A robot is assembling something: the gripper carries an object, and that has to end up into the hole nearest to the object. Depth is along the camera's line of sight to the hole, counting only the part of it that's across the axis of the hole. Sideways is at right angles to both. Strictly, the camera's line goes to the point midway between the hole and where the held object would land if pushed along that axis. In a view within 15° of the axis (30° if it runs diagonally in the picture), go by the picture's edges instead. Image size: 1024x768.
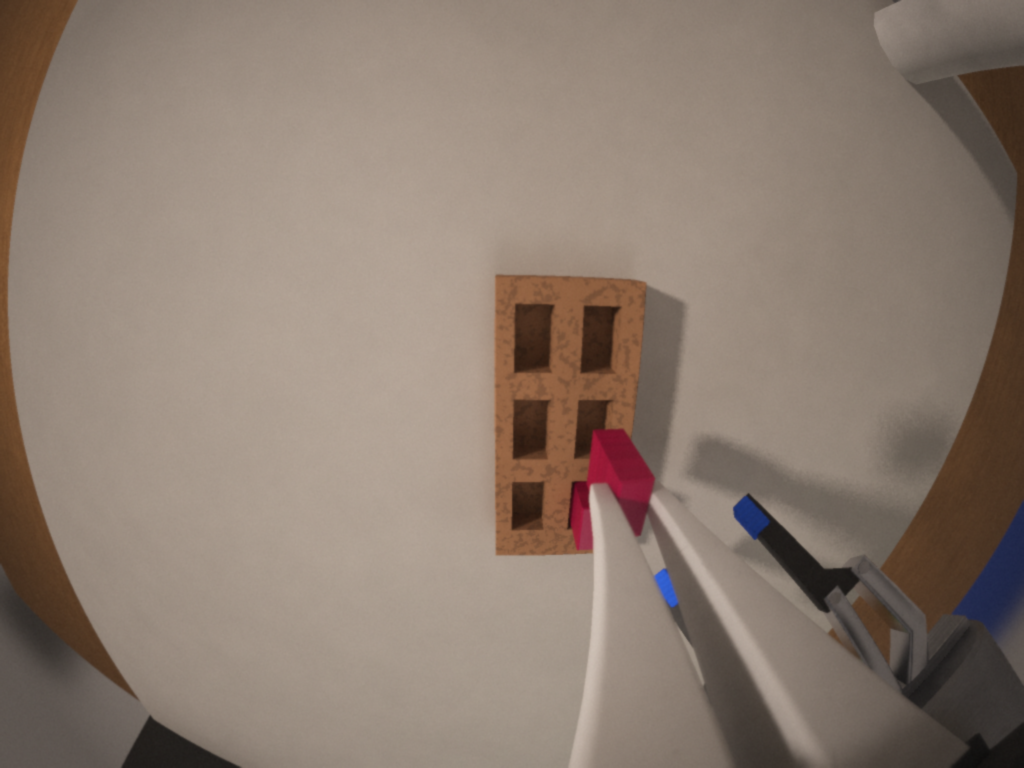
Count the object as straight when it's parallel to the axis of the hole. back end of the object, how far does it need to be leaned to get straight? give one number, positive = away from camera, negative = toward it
-6°
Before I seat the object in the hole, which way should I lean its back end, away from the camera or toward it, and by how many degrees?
Toward the camera, by 6 degrees.
